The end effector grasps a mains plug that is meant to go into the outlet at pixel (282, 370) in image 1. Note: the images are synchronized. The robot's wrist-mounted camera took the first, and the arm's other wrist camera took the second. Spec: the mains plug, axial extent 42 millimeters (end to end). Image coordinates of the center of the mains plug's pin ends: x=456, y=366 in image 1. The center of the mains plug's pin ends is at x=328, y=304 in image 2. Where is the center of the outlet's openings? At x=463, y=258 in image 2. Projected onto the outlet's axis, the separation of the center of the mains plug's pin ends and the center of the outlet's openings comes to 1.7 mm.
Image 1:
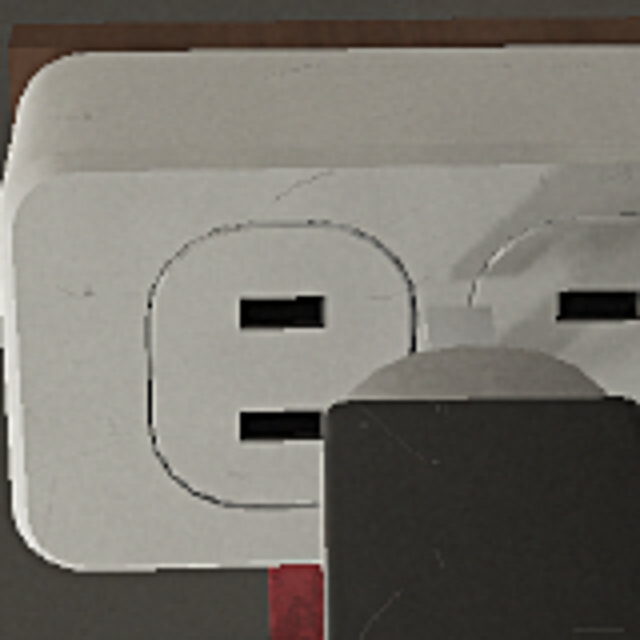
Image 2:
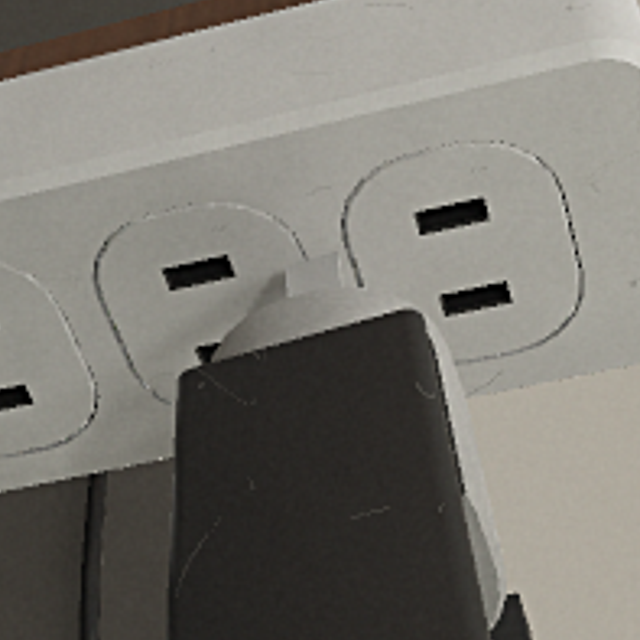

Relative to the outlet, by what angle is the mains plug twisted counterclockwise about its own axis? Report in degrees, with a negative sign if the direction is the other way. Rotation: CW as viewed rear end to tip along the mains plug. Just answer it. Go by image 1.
2
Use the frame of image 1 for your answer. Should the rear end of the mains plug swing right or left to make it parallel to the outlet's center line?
right
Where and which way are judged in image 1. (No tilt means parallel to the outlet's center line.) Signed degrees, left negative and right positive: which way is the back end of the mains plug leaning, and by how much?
-4°
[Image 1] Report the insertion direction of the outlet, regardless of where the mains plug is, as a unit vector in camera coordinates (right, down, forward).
[-0.07, -0.38, 0.92]
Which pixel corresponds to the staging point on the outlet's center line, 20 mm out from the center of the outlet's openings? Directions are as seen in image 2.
x=483, y=377
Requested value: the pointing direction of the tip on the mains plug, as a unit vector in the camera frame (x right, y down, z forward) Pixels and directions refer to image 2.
[-0.01, -0.44, 0.90]
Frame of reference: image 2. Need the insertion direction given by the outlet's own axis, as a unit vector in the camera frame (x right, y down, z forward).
[0.03, -0.52, 0.86]
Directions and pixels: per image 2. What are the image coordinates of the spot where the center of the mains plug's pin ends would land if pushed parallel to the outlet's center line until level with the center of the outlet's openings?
x=328, y=295
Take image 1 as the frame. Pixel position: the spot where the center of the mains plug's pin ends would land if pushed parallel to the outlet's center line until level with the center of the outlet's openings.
x=454, y=356
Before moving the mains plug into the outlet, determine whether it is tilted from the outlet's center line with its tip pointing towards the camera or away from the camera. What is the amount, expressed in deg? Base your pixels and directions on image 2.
away, 4°
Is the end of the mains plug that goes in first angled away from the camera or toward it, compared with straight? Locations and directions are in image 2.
away
